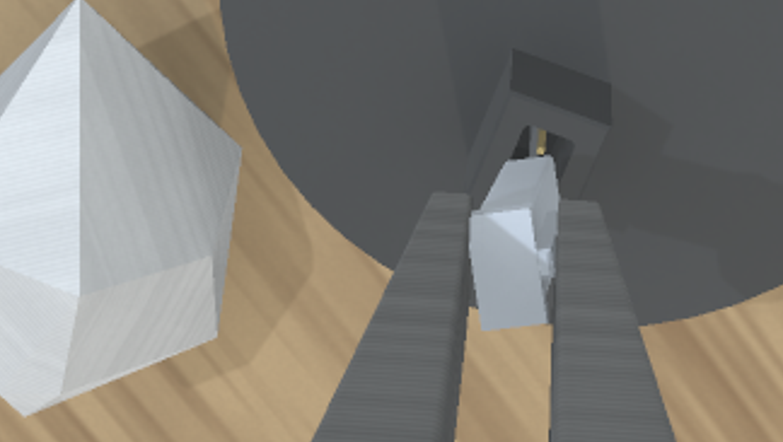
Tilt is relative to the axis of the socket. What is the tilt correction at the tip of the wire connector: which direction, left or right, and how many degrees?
Left, 4.0°
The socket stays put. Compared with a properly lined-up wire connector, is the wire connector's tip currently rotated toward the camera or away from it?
The tip is rotated 18.0° away from the camera.
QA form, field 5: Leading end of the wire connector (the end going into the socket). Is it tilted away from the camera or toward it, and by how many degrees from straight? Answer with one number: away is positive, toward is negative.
18.0°
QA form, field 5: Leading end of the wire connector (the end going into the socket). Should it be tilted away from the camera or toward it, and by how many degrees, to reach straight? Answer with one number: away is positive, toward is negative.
-18.0°
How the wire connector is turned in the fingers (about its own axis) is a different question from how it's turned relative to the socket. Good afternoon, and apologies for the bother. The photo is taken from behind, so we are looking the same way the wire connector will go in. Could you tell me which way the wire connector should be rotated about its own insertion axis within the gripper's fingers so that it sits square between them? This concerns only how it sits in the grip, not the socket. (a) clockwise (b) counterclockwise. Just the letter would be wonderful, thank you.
a
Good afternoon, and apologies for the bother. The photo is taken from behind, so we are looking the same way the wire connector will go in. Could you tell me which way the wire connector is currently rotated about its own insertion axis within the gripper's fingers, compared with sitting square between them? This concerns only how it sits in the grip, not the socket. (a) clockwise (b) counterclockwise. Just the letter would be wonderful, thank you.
b
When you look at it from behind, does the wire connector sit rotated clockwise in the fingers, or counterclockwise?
counterclockwise
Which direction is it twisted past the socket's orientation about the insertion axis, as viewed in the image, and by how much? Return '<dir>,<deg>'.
counterclockwise,30.6
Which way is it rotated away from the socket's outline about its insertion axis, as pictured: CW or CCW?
CCW
